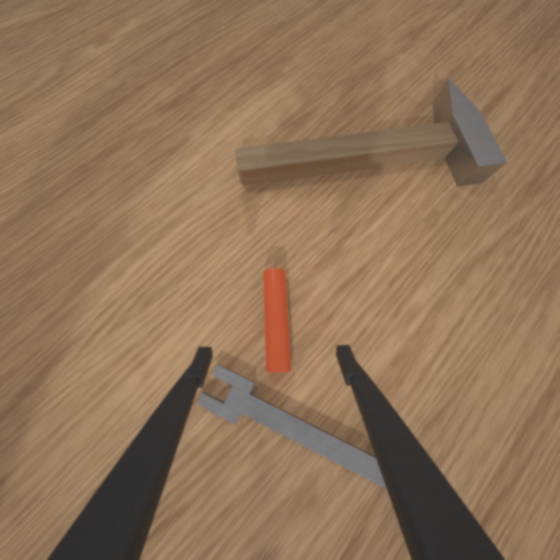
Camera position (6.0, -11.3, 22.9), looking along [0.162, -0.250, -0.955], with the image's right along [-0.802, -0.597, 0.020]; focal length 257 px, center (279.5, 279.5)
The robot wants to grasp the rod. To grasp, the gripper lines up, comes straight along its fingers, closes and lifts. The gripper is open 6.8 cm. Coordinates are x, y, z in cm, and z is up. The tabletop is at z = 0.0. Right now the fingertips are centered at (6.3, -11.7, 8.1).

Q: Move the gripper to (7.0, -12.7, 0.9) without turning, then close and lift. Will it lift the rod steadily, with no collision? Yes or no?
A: Yes
